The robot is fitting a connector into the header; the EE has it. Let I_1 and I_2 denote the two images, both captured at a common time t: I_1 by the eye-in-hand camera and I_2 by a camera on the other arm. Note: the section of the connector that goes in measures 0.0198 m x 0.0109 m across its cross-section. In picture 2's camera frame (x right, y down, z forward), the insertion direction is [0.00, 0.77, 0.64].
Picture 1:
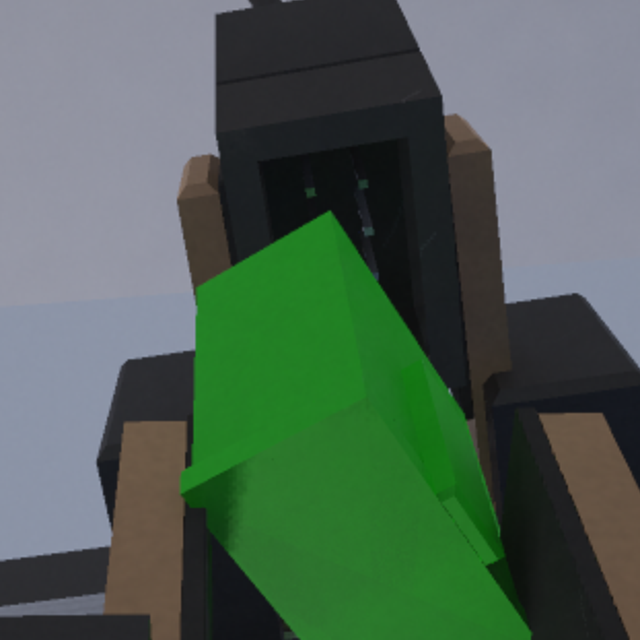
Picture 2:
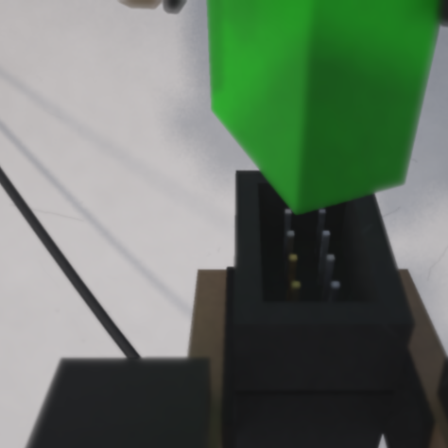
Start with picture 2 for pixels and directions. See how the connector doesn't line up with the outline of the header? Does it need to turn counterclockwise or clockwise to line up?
clockwise

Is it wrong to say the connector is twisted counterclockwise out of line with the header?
No

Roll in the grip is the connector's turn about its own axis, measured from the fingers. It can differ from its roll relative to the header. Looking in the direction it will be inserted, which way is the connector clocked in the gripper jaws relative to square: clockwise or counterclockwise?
Counterclockwise

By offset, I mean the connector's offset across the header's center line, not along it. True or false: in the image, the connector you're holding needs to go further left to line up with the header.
False

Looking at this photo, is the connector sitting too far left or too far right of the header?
It's sitting too far left.

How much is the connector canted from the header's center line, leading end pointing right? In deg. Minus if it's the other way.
0

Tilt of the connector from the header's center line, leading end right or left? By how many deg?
0°

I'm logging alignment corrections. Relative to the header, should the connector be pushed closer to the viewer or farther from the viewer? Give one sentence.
It should be pushed farther from the viewer.

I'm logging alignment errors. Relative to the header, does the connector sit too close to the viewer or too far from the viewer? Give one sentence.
It sits too close to the viewer.

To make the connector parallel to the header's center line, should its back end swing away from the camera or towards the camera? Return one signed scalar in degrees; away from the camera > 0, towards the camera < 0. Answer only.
0
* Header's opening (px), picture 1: x=347, y=266
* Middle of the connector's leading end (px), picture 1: x=333, y=350
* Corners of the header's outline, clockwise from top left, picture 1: x=257, y=161, x=408, y=136, x=430, y=363, x=293, y=382
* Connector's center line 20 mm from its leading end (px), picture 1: x=362, y=526
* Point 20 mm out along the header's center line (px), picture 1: x=376, y=404
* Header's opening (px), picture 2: x=311, y=235
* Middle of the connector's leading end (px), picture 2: x=298, y=146
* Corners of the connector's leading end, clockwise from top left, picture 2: x=211, y=112, x=300, y=94, x=403, y=186, x=295, y=216
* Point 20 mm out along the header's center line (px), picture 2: x=327, y=68
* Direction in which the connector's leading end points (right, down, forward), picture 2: [0.00, 0.77, 0.64]
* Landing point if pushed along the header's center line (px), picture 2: x=291, y=236
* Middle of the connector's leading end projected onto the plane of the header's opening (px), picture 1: x=321, y=274

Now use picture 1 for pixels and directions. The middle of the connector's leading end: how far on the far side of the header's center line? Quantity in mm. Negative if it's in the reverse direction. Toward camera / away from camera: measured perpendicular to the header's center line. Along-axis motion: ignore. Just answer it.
+0.2
